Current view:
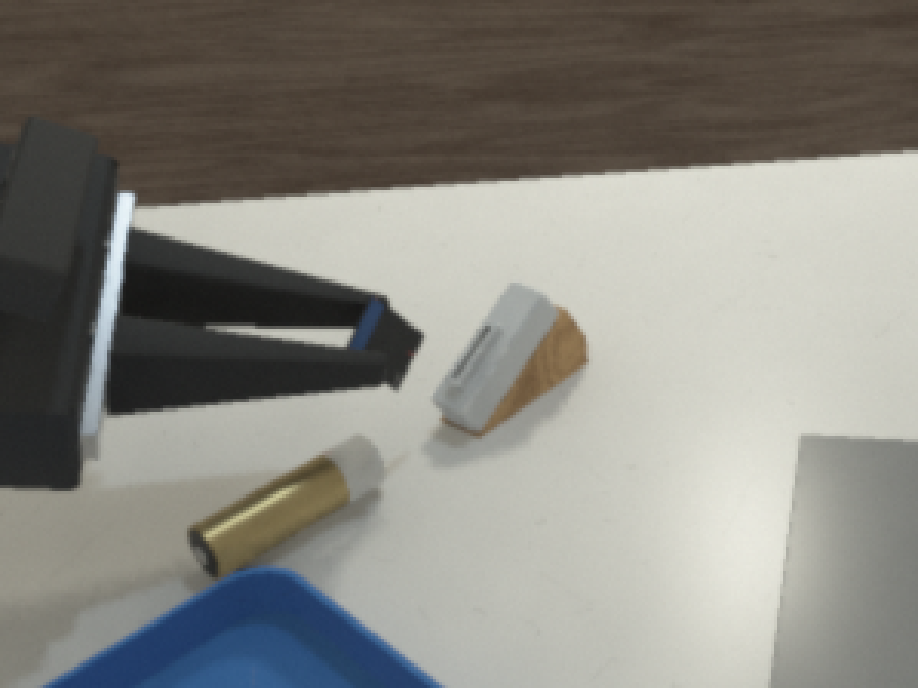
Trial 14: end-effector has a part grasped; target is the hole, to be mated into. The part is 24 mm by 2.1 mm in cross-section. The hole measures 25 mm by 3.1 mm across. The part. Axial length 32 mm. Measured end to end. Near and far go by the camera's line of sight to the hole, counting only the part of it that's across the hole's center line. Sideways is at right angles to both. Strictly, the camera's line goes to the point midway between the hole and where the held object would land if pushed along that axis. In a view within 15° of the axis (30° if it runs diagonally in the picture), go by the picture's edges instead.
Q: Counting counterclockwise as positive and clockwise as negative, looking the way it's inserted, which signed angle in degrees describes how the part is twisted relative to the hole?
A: 8°

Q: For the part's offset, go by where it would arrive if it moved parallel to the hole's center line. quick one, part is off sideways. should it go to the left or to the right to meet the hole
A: to the right

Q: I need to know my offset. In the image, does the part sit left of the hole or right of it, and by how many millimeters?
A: Left of it, 19.9 mm

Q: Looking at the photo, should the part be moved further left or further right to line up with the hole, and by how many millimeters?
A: Further right, 19.9 mm

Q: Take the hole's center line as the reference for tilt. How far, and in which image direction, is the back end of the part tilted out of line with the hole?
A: 7° to the left

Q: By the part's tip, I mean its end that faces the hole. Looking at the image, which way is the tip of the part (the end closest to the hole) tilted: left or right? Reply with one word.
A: right

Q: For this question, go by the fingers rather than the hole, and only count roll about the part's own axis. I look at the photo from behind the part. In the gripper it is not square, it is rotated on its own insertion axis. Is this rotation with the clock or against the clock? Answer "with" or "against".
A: with

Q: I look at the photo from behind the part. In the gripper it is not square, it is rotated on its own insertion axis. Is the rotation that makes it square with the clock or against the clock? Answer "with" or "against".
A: against

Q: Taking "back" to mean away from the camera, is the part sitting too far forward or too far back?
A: too far forward

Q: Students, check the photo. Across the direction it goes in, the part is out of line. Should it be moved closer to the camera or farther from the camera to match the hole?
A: Farther
